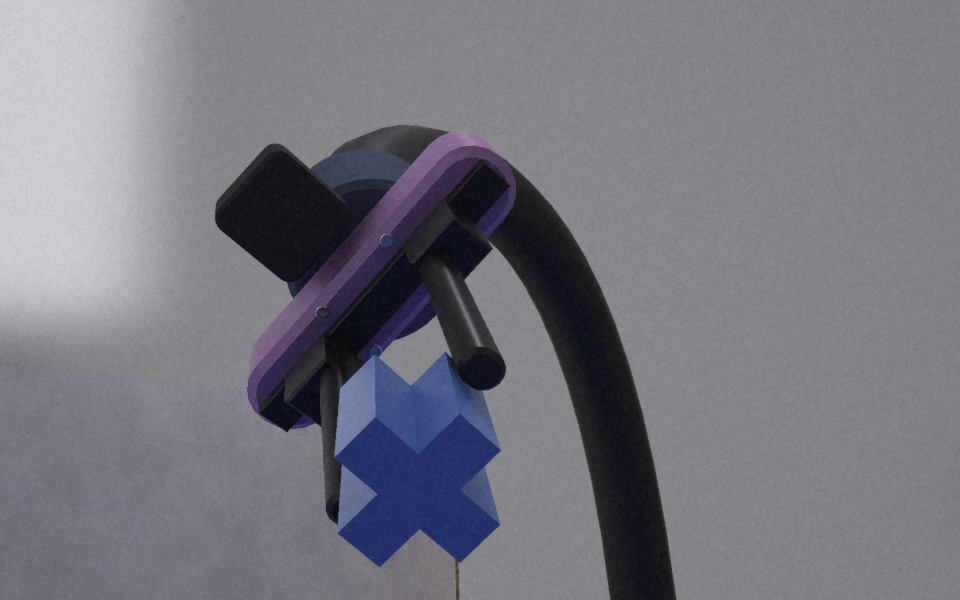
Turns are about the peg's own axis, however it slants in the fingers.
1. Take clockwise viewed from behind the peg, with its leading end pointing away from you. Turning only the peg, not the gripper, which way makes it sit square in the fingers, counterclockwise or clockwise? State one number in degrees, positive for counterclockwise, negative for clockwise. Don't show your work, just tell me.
-3

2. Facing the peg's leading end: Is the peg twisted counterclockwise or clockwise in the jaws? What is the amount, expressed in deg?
3° clockwise

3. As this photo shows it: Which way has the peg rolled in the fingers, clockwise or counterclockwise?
clockwise

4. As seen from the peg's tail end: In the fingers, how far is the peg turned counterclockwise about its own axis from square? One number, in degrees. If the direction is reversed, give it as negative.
3
